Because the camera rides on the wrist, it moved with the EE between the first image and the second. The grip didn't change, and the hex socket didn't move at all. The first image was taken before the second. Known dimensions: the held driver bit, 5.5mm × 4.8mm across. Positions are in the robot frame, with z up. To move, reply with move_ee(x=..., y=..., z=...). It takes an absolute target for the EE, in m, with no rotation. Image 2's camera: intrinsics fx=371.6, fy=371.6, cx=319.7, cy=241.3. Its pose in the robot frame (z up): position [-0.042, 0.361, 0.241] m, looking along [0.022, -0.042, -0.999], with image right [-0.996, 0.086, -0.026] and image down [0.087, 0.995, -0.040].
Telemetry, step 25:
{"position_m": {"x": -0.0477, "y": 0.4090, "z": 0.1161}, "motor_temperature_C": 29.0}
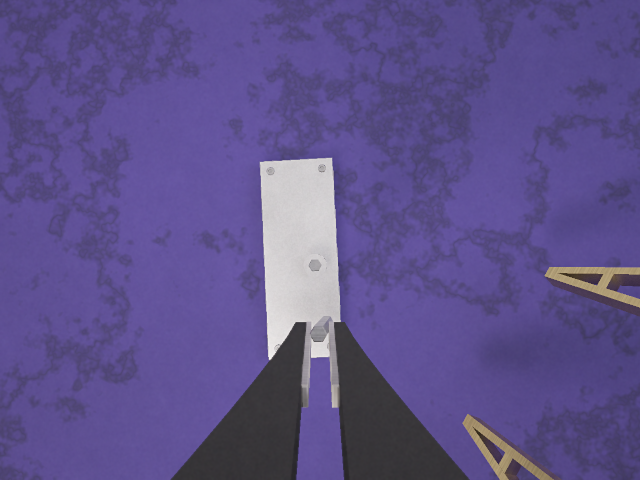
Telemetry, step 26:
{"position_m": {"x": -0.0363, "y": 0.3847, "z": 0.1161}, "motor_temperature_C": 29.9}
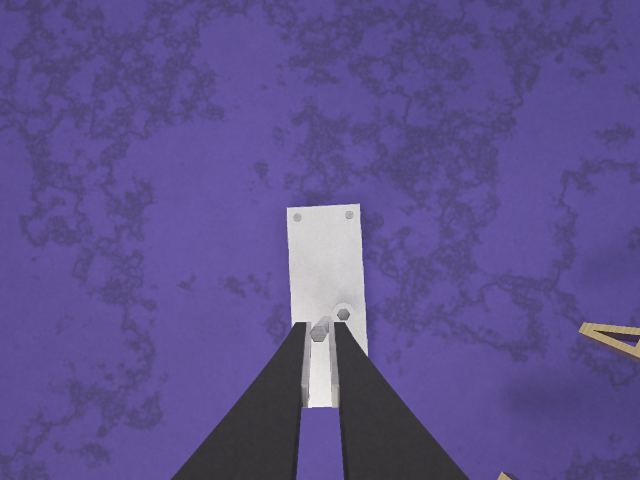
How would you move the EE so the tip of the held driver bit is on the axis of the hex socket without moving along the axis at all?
move_ee(x=-0.0438, y=0.3857, z=0.1161)
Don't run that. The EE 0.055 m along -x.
move_ee(x=-0.0913, y=0.3847, z=0.1161)
